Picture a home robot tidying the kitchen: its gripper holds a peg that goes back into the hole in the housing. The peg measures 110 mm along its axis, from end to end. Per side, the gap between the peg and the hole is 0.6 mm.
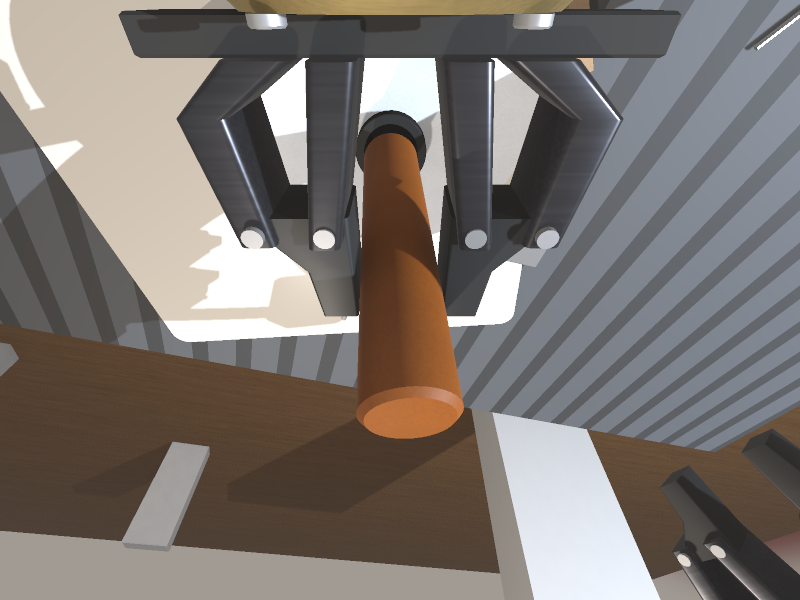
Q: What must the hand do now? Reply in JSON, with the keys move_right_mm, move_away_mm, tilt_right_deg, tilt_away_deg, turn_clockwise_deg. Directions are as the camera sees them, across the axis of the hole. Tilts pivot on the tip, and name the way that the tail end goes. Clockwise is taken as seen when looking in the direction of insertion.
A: {"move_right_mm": 0.1, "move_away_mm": 0.1, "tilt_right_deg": -4, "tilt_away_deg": -7, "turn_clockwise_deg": 0}
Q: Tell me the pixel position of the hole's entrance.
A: (390, 153)
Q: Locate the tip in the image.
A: (390, 158)
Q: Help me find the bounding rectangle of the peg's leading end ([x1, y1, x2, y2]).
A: [367, 135, 413, 179]
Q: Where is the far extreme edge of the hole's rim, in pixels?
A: (389, 179)
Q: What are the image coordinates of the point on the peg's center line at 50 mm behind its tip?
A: (396, 233)
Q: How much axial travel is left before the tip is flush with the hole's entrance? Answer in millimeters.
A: 7 mm
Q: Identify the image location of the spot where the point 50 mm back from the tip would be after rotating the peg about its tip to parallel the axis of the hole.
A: (387, 215)
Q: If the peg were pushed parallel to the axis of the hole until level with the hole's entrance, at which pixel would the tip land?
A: (390, 152)
